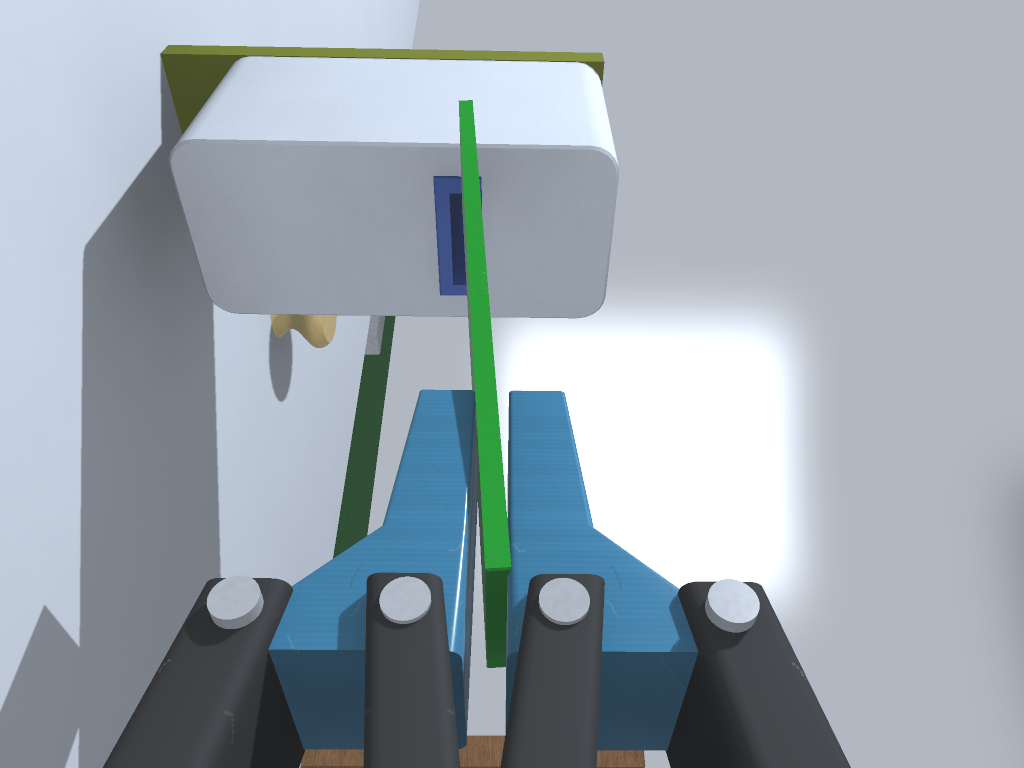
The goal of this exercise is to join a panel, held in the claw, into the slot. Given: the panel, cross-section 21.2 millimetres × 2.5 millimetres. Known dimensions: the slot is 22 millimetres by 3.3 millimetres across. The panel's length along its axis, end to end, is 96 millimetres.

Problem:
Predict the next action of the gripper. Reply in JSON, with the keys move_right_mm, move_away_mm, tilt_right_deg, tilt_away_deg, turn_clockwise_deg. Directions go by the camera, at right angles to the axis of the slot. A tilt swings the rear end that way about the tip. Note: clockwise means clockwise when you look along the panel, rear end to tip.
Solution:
{"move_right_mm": 0.2, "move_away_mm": 20.6, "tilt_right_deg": -5, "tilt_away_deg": -3, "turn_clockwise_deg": 0}
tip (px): (467,153)
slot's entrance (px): (459,241)
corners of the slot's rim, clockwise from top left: (449,193), (465,193), (468,285), (453,285)
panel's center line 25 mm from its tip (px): (472,230)
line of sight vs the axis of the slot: 32°
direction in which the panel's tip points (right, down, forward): [-0.08, -0.71, 0.70]
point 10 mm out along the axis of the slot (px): (456,268)
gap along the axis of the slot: 2 mm
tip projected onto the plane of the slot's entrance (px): (467,148)
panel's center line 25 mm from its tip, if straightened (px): (460,221)
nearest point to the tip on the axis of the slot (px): (458,246)
